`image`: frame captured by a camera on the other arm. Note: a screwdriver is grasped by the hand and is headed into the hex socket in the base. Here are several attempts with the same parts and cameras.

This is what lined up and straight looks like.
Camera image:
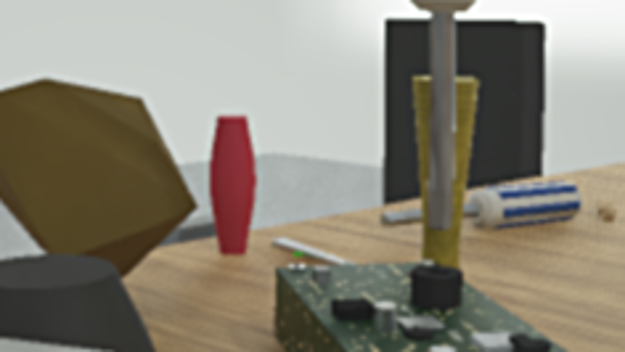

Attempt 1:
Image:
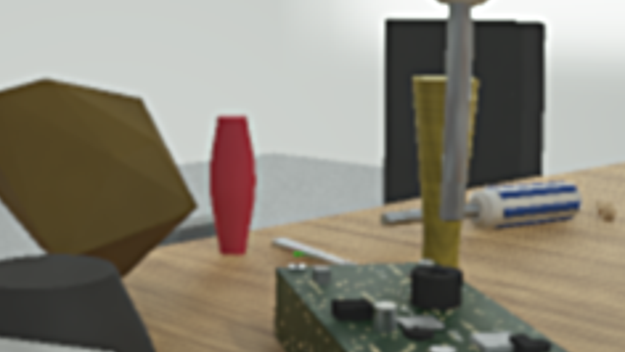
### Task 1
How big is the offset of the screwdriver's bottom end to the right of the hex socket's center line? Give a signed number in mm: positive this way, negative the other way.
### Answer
3

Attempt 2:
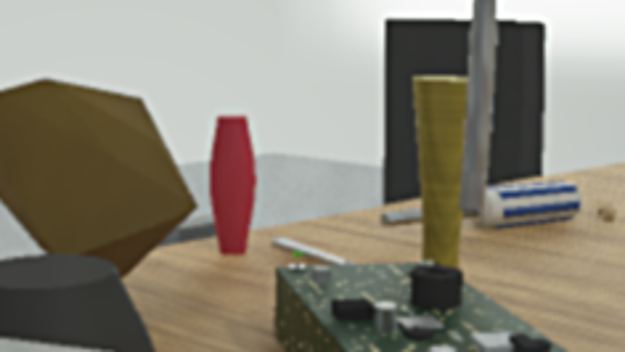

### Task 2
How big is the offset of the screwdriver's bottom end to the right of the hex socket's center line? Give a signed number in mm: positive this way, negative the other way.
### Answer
8

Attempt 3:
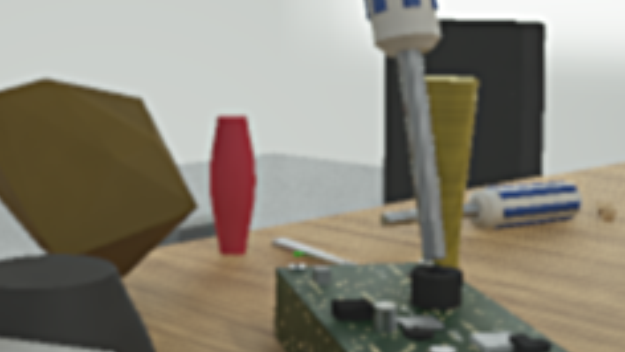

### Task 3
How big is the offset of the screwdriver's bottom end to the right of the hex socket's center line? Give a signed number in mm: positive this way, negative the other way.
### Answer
-1

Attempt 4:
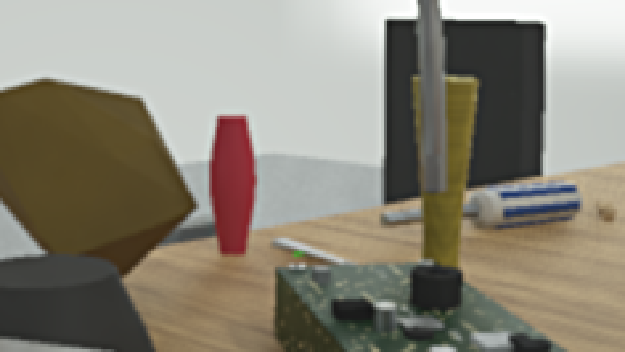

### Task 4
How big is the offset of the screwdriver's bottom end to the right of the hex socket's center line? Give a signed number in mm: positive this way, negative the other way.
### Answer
-2

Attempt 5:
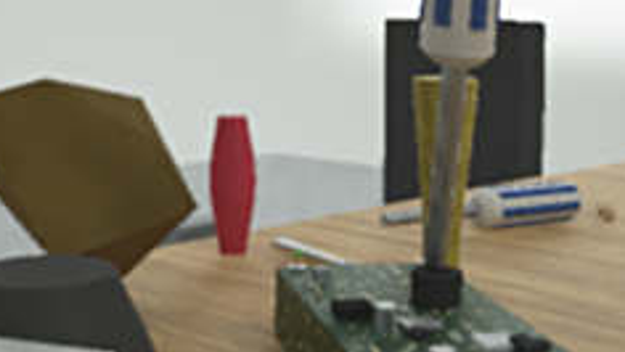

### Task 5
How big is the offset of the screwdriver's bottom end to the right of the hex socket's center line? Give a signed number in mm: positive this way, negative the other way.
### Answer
-1
